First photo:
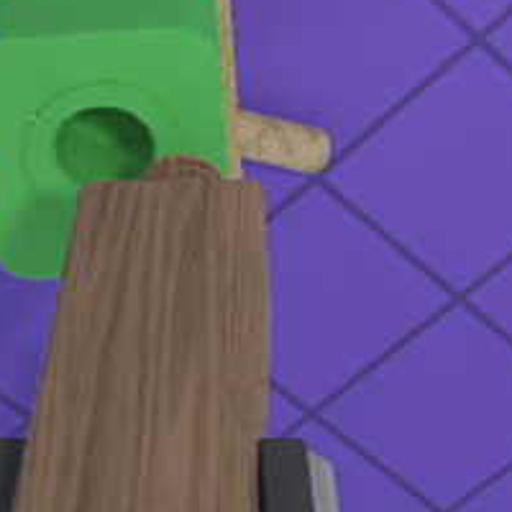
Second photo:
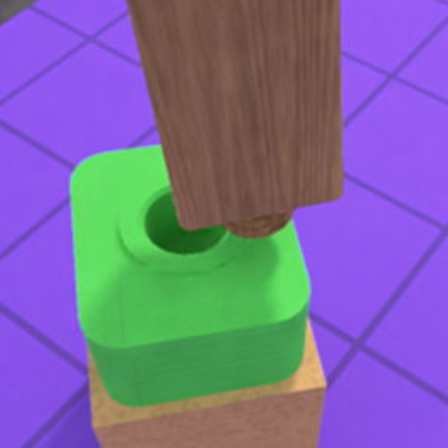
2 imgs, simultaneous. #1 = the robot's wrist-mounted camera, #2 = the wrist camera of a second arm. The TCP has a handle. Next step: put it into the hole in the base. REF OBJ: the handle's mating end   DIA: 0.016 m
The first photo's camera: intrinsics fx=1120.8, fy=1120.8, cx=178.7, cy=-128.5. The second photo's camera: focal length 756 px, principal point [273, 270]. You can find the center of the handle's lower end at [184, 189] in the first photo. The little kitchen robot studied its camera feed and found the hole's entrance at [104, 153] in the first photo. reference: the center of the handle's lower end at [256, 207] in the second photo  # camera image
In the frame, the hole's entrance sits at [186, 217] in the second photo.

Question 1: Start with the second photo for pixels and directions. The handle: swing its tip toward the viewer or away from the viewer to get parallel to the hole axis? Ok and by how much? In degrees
Toward, 2°
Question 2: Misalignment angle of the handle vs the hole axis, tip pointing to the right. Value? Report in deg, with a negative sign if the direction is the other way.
5
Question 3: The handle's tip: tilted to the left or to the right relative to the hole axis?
Right
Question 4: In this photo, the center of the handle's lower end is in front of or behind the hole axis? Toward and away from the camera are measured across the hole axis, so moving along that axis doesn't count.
In front
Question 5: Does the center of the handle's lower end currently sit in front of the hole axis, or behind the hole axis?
In front
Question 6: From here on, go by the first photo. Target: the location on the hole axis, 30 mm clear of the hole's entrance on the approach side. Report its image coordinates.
[91, 269]
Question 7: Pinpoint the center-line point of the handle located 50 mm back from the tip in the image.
[154, 436]
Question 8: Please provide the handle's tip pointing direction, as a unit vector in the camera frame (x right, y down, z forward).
[0.08, -0.38, 0.92]
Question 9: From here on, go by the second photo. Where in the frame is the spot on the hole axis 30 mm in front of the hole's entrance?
[172, 105]
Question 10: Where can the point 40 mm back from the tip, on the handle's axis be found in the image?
[234, 47]
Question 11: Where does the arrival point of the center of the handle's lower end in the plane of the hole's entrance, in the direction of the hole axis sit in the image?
[256, 225]
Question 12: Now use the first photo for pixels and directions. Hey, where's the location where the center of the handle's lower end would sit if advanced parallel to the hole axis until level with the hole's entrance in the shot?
[184, 171]
